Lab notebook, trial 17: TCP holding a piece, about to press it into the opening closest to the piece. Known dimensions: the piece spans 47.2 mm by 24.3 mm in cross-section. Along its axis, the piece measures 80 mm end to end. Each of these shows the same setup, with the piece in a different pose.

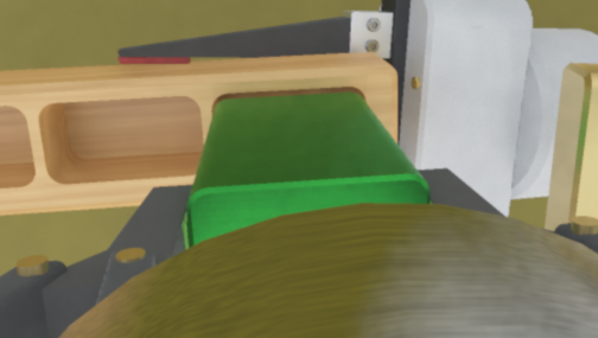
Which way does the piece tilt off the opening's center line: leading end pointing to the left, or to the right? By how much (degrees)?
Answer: 0 degrees
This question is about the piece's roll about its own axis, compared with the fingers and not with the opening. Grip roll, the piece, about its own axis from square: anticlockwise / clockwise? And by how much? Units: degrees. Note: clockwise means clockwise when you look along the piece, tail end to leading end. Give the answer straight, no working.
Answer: 0 degrees
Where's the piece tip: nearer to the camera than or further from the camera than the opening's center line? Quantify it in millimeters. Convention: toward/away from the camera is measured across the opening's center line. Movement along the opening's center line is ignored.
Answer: 0.0 mm
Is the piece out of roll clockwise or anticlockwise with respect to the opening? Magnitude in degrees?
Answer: 0 degrees
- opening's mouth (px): (291, 130)
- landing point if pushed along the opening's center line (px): (290, 130)
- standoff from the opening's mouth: 2.8 mm

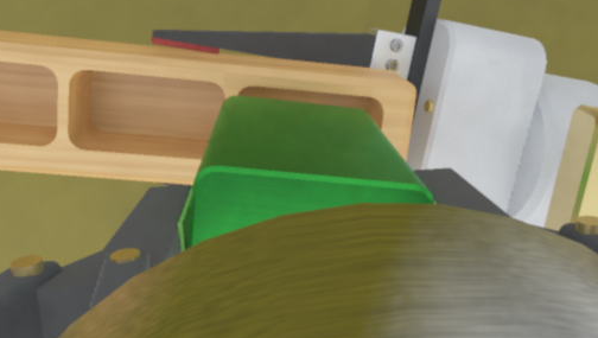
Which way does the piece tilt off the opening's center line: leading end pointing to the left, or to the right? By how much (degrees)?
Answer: 0 degrees
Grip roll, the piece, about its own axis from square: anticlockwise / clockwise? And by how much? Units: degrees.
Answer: 9 degrees clockwise
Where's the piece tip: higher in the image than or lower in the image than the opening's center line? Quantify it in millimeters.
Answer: 0.4 mm lower
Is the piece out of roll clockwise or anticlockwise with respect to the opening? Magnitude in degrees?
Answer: 1 degree clockwise
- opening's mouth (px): (308, 130)
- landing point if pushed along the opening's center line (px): (292, 131)
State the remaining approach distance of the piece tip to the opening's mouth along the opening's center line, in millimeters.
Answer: Unclear from nearly end-on: about 5 to 27 mm. A side view would settle it.

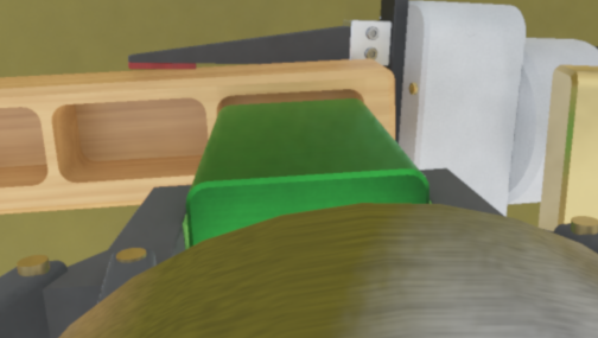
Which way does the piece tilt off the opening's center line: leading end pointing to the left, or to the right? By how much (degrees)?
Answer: 0 degrees
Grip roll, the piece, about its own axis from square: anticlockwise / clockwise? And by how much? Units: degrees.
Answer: 0 degrees
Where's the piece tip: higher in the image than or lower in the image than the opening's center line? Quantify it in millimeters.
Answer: 0.0 mm
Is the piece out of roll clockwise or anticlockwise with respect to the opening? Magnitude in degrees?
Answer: 0 degrees
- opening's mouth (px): (292, 131)
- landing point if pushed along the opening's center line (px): (292, 131)
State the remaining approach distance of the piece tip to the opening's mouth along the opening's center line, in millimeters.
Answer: Unclear from nearly end-on: about 6 to 28 mm. A side view would settle it.

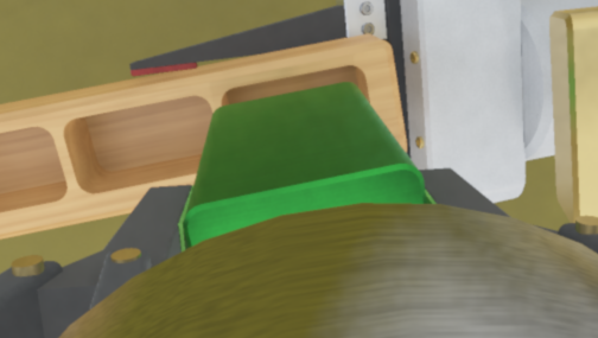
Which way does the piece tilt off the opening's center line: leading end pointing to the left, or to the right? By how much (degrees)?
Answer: 1 degree left
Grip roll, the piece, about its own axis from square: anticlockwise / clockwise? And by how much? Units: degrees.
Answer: 8 degrees anticlockwise
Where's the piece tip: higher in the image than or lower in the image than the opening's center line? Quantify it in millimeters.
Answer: 2.0 mm lower
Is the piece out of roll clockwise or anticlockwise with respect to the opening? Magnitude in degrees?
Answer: 0 degrees
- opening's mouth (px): (298, 114)
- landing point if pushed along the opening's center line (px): (289, 120)
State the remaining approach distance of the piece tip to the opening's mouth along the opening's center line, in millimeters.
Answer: Unclear from nearly end-on: about 9 to 31 mm. A side view would settle it.

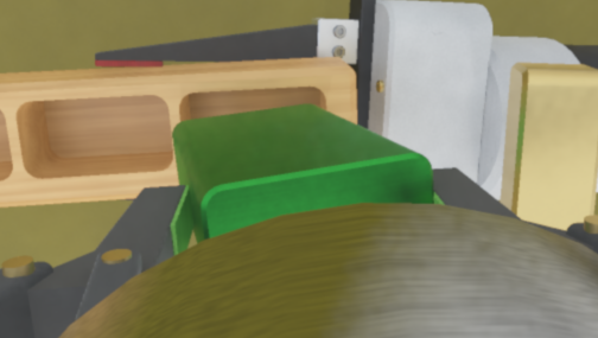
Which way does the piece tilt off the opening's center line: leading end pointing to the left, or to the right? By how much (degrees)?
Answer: 12 degrees left
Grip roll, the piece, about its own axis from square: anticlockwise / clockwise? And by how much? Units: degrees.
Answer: 3 degrees anticlockwise
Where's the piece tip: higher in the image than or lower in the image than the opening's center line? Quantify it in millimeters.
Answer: 3.2 mm lower
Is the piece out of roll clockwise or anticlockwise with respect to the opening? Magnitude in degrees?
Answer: 3 degrees anticlockwise
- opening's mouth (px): (254, 127)
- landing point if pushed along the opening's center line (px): (252, 137)
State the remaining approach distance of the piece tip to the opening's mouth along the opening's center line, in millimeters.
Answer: Unclear from nearly end-on: about 11 to 34 mm. A side view would settle it.

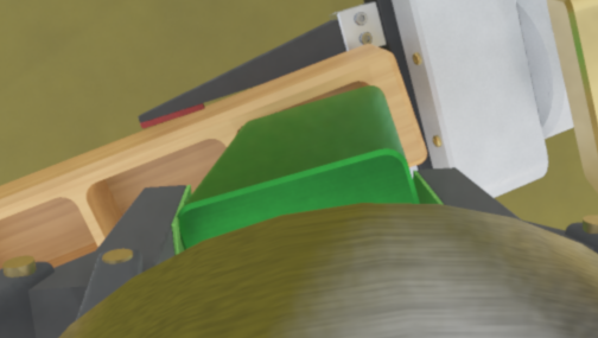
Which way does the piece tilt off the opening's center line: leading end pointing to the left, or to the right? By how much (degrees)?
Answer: 9 degrees right
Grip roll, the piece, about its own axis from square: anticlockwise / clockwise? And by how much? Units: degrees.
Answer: 15 degrees anticlockwise
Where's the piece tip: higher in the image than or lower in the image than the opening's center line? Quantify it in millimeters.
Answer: 2.7 mm higher
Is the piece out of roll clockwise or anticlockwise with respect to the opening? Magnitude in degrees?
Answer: 3 degrees clockwise
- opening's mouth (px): (313, 138)
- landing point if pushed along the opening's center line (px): (316, 131)
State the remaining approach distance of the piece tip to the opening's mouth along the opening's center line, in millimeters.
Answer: Unclear from nearly end-on: about 6 to 29 mm. A side view would settle it.

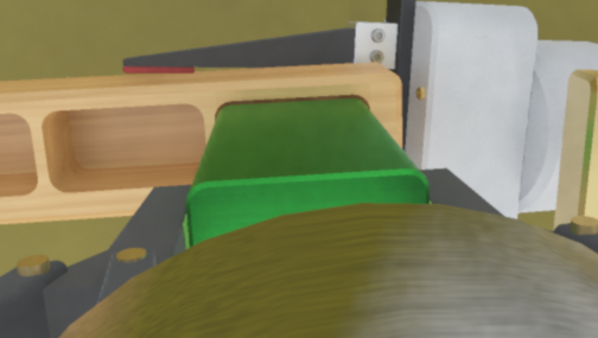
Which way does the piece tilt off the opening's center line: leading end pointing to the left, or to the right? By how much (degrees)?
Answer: 0 degrees
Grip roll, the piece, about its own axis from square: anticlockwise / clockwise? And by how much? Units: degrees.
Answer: 0 degrees
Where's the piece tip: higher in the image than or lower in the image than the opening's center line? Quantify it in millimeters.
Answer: 0.1 mm higher
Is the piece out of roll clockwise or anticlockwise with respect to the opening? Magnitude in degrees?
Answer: 0 degrees
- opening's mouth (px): (294, 138)
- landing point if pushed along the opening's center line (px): (293, 138)
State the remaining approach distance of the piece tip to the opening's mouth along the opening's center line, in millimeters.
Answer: Unclear from nearly end-on: about 0 to 17 mm. A side view would settle it.

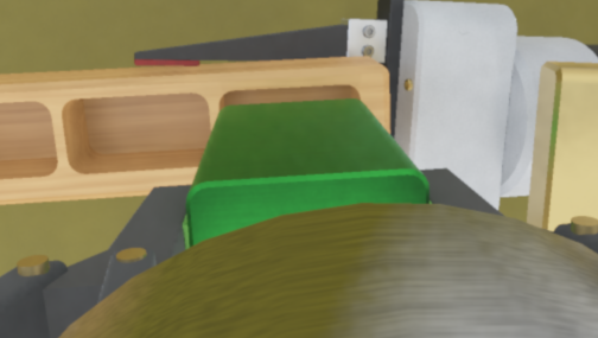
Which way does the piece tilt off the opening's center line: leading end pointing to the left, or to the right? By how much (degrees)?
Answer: 0 degrees
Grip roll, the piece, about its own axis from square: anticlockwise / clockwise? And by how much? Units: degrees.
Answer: 0 degrees
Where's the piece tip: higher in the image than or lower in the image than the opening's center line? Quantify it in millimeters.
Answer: 0.0 mm
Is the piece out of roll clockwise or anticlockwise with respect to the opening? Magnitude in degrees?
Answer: 0 degrees
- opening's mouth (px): (291, 124)
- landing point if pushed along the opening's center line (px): (291, 124)
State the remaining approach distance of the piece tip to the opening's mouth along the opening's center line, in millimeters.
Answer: Unclear from nearly end-on: about 15 to 39 mm. A side view would settle it.
